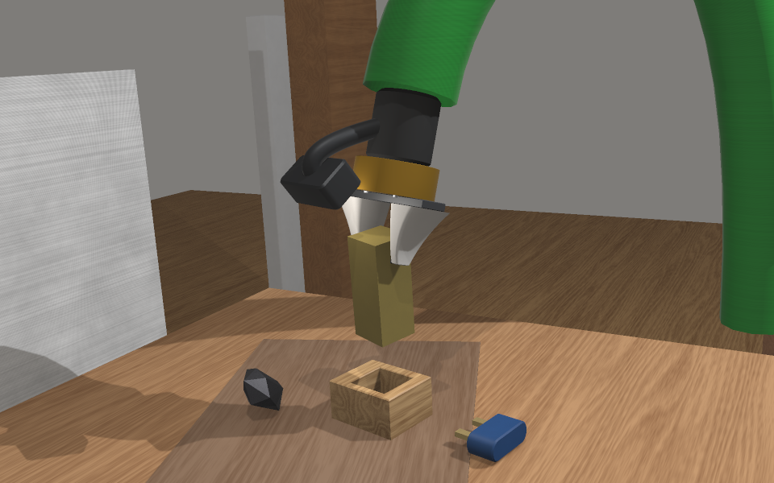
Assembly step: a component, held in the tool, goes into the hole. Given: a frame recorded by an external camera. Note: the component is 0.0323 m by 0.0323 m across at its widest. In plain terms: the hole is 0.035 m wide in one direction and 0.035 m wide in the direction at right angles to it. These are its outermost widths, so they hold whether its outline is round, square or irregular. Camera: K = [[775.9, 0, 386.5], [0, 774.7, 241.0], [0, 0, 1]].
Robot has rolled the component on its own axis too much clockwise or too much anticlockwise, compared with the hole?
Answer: clockwise
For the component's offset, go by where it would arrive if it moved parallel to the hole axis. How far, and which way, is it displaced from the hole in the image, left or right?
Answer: 4.3 mm right
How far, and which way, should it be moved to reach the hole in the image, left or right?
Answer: 4.3 mm left
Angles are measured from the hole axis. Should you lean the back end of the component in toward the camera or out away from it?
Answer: away
